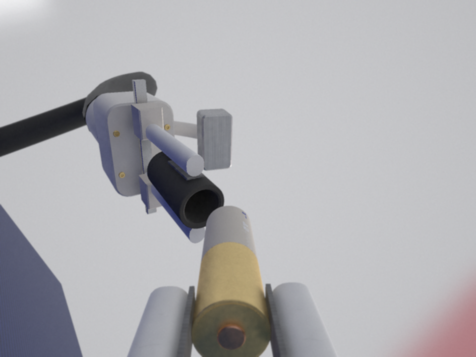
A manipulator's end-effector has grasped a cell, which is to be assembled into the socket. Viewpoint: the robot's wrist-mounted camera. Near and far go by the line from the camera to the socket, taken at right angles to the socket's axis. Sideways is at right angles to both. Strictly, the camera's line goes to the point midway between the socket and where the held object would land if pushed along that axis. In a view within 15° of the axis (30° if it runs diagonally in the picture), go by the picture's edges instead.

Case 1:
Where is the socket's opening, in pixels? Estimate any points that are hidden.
(202, 207)
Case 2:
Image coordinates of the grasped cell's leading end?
(228, 226)
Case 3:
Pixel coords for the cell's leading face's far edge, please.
(240, 243)
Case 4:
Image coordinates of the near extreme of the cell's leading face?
(216, 208)
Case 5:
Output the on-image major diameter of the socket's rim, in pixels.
38 px
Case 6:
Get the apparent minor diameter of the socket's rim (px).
29 px
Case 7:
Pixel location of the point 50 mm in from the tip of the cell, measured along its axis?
(230, 289)
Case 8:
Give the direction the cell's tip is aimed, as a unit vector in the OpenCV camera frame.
[-0.03, -0.25, 0.97]
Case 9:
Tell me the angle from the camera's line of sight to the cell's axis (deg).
24 deg
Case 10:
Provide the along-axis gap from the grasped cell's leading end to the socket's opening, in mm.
32.5 mm
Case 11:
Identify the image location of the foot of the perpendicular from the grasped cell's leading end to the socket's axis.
(232, 239)
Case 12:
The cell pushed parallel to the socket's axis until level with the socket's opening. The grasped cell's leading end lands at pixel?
(198, 195)
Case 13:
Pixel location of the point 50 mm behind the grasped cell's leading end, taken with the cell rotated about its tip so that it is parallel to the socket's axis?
(299, 299)
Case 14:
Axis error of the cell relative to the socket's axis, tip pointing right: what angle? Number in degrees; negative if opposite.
16
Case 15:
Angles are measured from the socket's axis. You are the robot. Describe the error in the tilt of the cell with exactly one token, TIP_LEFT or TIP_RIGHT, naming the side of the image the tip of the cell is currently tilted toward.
TIP_RIGHT
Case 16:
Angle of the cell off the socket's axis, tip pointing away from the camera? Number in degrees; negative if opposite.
28
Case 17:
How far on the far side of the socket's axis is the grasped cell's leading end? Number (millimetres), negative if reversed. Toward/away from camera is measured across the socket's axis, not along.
-8.2
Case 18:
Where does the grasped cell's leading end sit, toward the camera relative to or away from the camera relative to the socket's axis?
Toward
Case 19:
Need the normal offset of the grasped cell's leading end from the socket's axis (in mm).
8.7 mm
